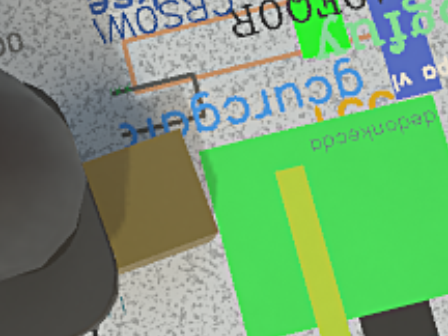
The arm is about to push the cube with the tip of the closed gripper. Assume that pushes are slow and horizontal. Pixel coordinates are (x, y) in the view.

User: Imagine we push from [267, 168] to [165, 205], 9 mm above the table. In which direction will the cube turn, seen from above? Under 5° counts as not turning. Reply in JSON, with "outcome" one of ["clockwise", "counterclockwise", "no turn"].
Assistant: {"outcome": "no turn"}
